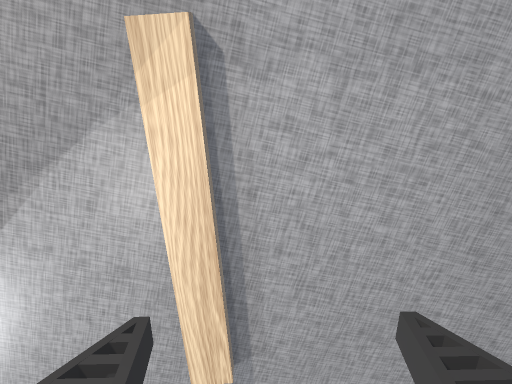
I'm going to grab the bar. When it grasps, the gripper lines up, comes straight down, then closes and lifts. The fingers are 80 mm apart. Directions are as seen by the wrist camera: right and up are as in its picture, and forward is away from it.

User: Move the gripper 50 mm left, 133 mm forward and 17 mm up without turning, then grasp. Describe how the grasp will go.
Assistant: It's held firmly, and lifts cleanly.

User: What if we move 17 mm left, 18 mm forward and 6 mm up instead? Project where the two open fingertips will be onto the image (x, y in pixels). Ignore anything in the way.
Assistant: (118, 295) and (333, 291)
